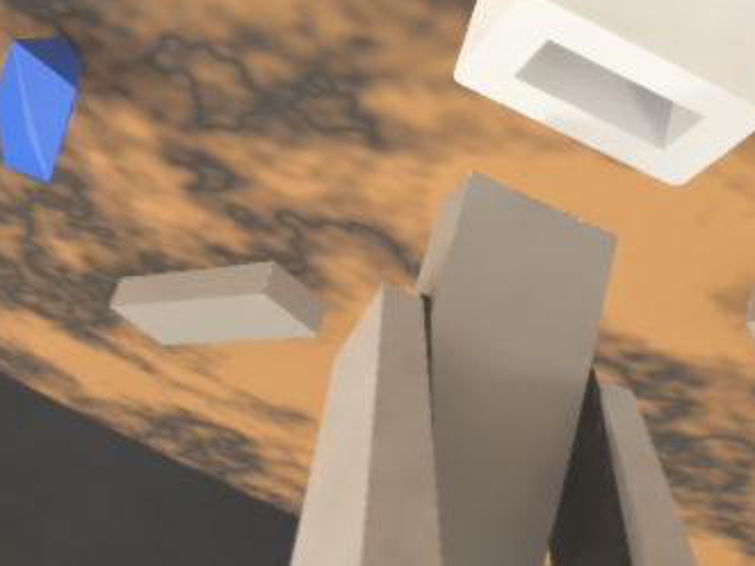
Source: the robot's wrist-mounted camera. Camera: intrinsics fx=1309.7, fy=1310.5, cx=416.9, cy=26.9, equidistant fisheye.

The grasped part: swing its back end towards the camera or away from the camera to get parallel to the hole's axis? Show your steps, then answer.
If it were straight, the grasped part would be seen about 60° from end-on
It's seen about 62° from end-on
Its back end leans 62 - 60 = 2° away from the camera, so its leading end points towards the camera
Answer: Towards

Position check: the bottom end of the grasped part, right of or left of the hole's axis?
Left

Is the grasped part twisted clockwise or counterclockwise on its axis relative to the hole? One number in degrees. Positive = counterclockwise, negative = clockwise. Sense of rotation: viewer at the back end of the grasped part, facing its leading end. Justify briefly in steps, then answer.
Across its leading end, its midline runs from x=457, y=182 to x=600, y=246
Matched to the hole, that would run from x=456, y=183 to x=601, y=246
So it's rolled about 1° clockwise
Answer: -1

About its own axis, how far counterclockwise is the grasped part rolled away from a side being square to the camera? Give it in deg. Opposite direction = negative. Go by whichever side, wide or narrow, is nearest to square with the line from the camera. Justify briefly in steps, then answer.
Across its leading end, its midline runs from x=457, y=182 to x=600, y=246
Square to the camera, that would run from x=449, y=195 to x=611, y=235
So it's rolled about 21° clockwise
Answer: -21

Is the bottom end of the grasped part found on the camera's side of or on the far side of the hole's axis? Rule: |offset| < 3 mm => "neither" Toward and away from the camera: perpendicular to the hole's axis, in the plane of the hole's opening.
Far side

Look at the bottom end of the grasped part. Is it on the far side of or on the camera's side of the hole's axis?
Far side
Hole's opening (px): x=608, y=97
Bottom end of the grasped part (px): x=530, y=215
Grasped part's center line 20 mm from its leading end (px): x=492, y=363
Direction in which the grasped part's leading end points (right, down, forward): [0.26, -0.78, 0.57]
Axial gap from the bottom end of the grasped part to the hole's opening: 8.8 mm
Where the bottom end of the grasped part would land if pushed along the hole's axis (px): x=545, y=156
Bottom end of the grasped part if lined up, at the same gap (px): x=593, y=159
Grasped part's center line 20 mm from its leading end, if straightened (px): x=490, y=360
